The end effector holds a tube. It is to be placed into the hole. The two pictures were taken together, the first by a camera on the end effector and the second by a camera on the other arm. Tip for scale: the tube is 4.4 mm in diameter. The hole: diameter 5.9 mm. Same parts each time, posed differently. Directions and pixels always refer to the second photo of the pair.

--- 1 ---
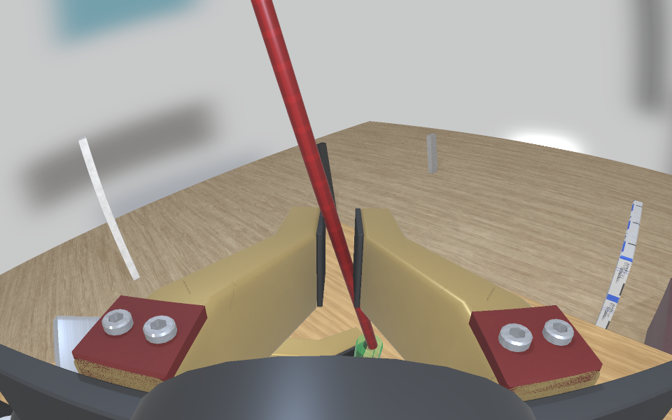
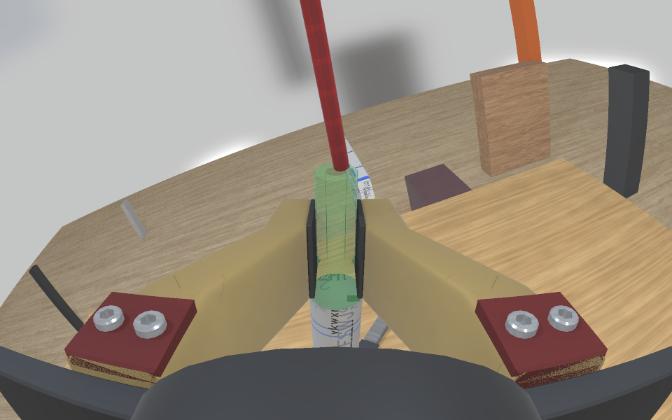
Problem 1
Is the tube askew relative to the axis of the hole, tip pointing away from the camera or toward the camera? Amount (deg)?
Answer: Away, 12°

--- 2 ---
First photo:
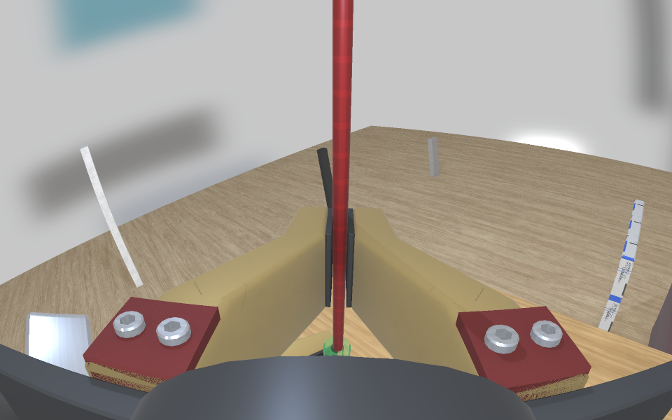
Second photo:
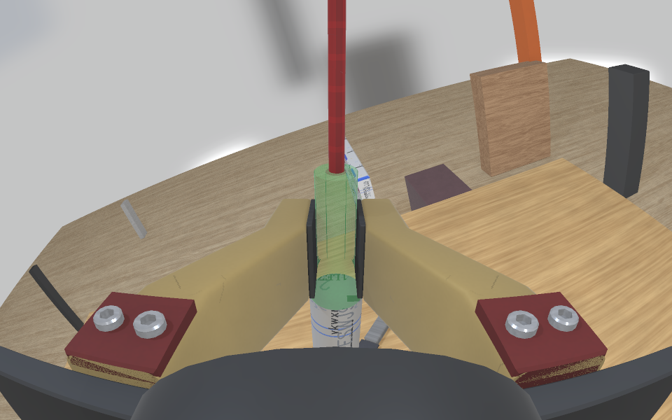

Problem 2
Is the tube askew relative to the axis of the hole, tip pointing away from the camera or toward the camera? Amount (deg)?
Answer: 0°

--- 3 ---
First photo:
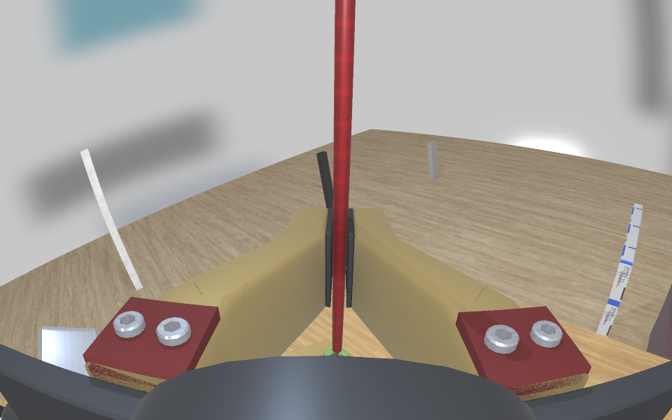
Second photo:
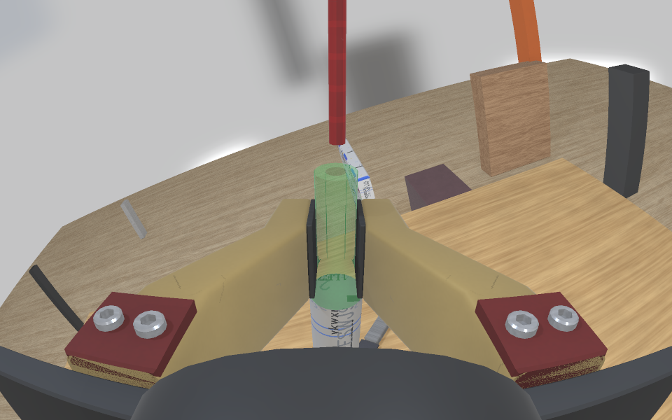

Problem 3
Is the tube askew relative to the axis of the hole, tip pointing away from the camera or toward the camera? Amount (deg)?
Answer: 0°

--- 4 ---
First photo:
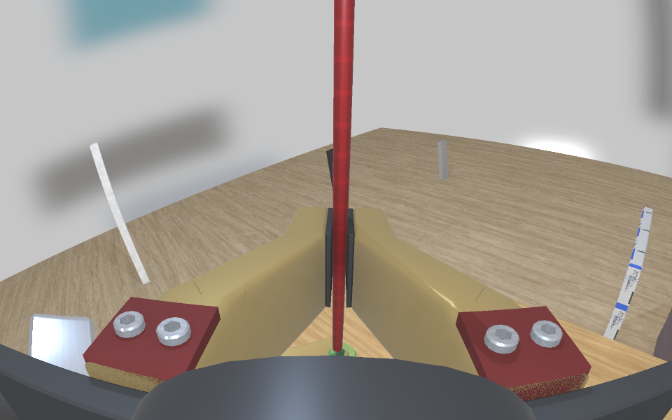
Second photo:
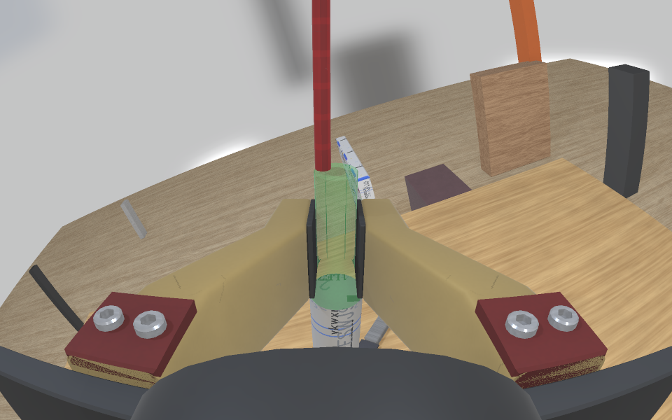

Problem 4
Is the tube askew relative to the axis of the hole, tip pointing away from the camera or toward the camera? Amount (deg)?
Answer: 0°
